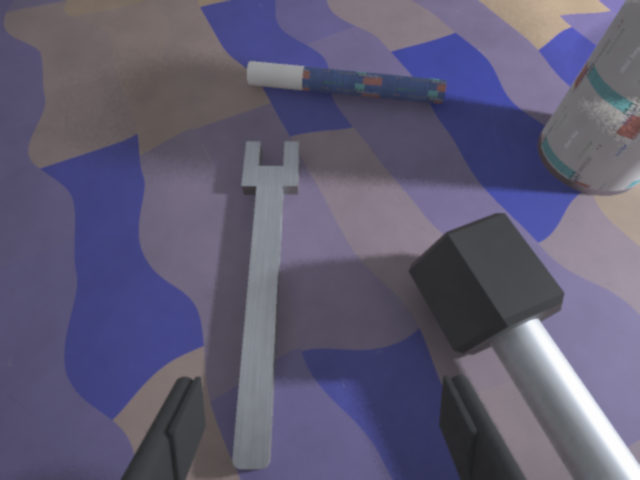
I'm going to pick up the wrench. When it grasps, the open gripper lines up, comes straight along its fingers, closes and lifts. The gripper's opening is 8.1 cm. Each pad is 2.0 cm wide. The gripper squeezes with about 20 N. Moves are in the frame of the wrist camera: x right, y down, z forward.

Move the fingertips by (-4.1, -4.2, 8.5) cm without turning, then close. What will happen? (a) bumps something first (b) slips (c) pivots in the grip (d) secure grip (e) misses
d

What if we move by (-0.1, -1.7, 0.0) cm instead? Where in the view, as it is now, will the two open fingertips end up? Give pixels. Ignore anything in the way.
(199, 350) and (436, 349)

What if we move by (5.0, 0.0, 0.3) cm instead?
(350, 397) and (581, 396)

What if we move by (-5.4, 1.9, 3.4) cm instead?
(98, 414) and (289, 413)

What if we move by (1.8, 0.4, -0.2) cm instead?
(254, 414) and (494, 413)
